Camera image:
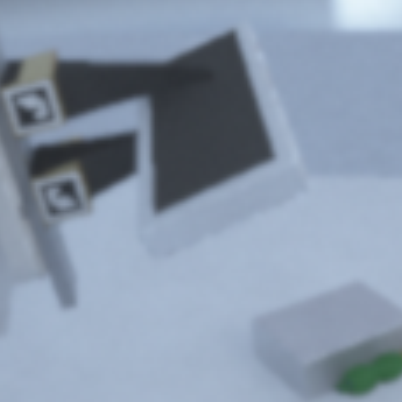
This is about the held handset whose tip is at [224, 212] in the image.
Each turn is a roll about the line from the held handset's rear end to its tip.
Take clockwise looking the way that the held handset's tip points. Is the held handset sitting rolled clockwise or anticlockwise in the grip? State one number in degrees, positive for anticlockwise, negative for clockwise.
-14.1
